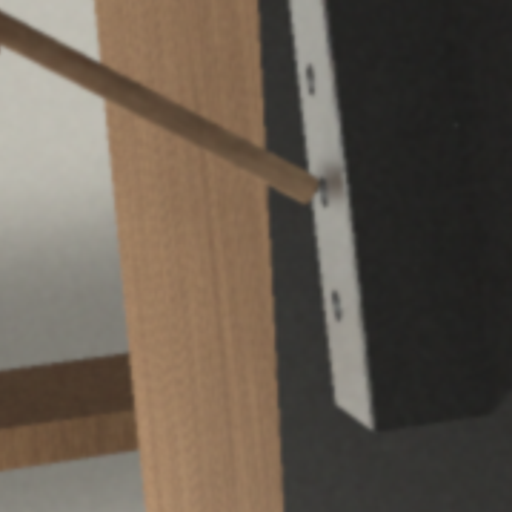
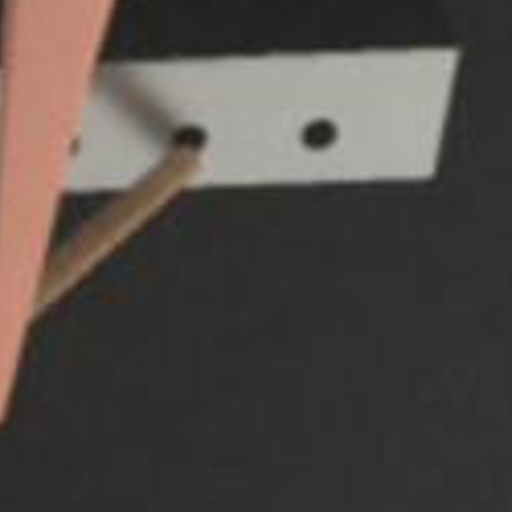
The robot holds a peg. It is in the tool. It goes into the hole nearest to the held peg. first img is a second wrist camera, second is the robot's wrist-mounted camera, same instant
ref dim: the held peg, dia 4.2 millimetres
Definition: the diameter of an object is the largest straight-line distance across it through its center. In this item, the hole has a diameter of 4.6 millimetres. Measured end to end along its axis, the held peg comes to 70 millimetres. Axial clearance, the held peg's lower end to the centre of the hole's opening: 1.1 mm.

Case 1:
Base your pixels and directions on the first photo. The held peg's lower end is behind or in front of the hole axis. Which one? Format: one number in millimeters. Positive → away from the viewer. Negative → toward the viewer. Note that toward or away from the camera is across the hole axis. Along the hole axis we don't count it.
2
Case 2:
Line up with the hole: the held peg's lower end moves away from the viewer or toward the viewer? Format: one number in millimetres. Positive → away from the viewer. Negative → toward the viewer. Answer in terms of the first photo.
-2
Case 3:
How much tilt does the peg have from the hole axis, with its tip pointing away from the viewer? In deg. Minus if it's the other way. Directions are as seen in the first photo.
10
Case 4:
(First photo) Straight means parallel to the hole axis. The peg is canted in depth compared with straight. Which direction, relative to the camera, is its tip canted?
Away from the camera
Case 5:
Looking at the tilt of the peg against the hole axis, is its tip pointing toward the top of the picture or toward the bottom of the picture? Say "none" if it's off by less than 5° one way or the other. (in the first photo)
down
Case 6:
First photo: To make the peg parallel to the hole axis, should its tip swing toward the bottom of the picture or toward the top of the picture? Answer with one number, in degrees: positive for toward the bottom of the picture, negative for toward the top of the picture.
-32
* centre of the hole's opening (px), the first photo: [323, 192]
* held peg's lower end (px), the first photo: [312, 191]
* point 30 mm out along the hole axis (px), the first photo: [114, 216]
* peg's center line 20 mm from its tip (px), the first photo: [193, 128]
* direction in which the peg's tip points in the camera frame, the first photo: [0.86, 0.46, 0.23]
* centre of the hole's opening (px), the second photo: [189, 140]
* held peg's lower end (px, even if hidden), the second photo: [187, 159]
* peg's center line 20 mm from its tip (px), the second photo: [109, 226]
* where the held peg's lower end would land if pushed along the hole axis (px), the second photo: [186, 154]
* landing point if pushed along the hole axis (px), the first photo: [319, 190]
